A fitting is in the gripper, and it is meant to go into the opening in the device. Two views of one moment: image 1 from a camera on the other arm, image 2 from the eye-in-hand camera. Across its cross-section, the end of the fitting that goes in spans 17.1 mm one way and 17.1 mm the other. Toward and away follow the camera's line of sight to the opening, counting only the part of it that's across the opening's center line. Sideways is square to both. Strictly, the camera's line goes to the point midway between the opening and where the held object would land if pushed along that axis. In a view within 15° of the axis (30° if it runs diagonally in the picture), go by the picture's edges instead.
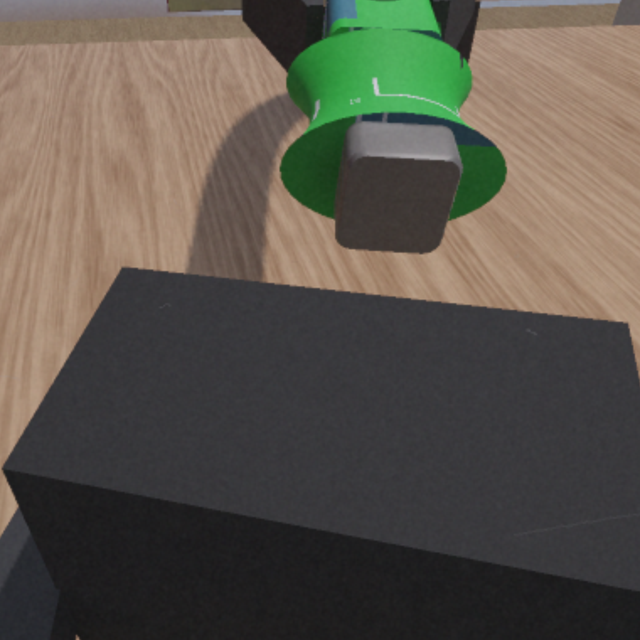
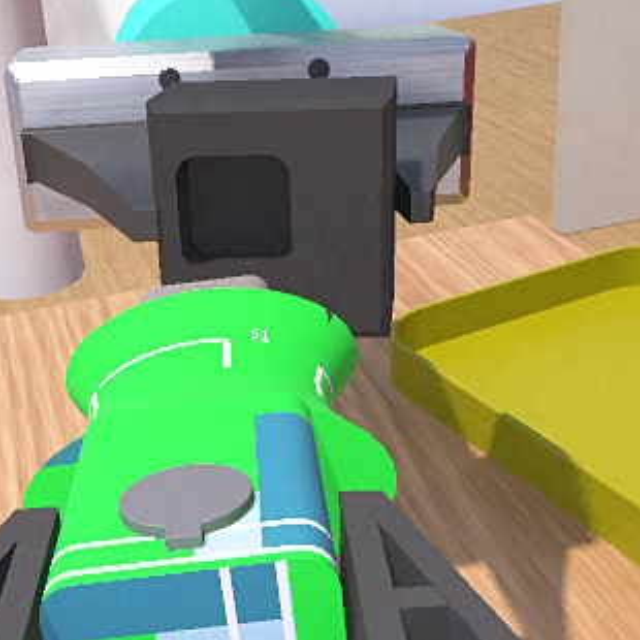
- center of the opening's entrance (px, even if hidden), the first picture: [402, 435]
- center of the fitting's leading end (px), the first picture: [396, 207]
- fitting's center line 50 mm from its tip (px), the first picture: [377, 76]
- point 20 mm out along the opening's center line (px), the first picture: [417, 311]
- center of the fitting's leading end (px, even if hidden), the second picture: [211, 341]
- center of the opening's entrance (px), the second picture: [234, 214]
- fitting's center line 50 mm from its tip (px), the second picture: [207, 516]
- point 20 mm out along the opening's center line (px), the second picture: [214, 245]
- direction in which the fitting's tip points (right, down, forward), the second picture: [-0.02, -0.47, 0.88]
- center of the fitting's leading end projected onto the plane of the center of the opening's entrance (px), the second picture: [262, 241]
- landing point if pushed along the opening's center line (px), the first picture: [352, 457]
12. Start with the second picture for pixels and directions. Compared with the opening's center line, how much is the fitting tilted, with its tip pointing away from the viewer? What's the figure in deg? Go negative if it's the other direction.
5
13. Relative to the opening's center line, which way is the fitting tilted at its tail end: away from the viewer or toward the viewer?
toward
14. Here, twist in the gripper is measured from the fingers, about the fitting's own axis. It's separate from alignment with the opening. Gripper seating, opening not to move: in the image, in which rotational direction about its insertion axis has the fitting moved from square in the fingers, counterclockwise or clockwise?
Counterclockwise
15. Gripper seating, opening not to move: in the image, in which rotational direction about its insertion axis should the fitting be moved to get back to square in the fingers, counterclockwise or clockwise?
Clockwise
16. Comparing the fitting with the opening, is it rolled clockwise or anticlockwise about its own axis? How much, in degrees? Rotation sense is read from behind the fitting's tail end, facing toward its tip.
anticlockwise, 4 degrees
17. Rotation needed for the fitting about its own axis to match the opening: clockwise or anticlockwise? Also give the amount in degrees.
clockwise, 4 degrees
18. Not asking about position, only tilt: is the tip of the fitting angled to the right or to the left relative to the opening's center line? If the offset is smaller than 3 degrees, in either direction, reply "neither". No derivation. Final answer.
left
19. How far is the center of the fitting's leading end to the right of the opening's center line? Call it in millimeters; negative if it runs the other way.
6
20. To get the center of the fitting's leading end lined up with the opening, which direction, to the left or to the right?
left
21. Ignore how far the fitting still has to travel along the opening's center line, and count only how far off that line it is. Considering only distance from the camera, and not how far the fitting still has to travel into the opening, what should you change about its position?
Move it closer to the camera
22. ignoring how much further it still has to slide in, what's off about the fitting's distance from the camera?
it's too far
